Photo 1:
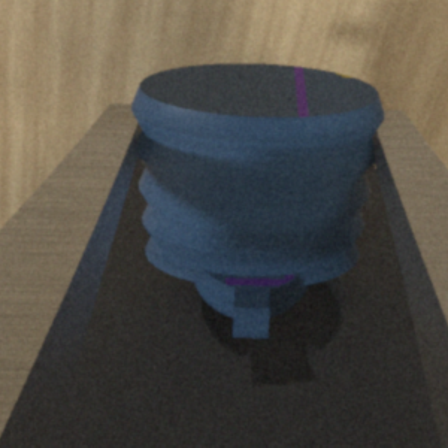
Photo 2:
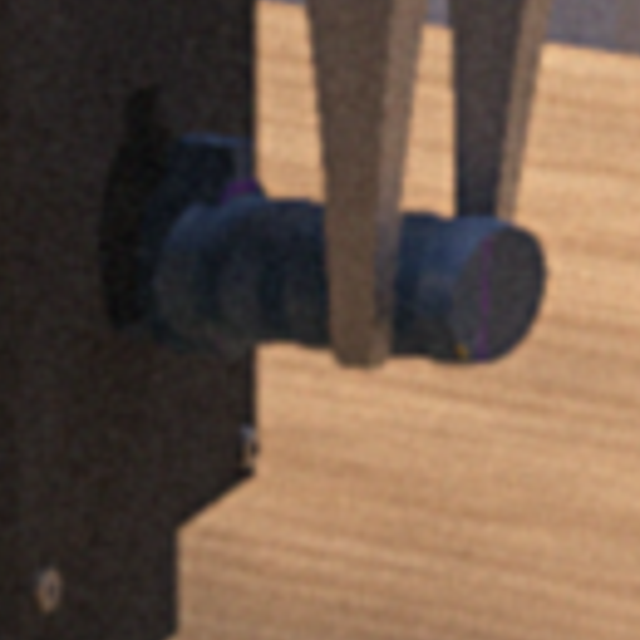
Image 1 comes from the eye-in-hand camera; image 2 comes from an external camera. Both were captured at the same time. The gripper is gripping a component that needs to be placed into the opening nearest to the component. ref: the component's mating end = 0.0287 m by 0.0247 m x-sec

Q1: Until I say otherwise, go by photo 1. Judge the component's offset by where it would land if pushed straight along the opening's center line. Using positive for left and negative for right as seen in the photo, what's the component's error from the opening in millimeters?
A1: +5 mm
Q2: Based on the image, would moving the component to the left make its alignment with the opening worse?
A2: Yes
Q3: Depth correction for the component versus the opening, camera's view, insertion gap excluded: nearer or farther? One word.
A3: nearer
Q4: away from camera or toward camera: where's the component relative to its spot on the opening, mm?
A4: away from camera, 4 mm
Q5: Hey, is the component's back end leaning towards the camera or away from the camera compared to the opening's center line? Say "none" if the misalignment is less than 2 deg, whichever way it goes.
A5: none
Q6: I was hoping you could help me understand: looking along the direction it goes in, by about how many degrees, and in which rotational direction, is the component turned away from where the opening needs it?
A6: 6° clockwise
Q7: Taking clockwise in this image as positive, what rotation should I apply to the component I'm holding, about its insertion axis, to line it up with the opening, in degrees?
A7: -6°
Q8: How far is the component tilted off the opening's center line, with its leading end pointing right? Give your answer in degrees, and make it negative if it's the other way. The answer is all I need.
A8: -1
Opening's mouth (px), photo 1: [273, 296]
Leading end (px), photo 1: [252, 272]
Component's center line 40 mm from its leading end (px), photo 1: [259, 114]
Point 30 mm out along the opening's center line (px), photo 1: [279, 184]
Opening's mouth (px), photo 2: [142, 229]
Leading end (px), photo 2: [173, 258]
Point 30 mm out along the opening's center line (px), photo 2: [361, 254]
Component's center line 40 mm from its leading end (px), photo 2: [461, 290]
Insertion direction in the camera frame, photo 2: [-0.99, -0.12, 0.11]
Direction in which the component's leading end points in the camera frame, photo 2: [-0.98, -0.12, 0.13]
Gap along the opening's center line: 3 mm
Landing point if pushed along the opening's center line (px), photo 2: [155, 256]
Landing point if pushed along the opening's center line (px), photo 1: [252, 280]
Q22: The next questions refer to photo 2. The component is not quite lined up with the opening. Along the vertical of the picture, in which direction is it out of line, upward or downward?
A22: Downward
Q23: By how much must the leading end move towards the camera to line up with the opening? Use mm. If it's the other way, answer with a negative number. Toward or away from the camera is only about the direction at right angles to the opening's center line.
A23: 5
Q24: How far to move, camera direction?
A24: 5 mm toward the camera.
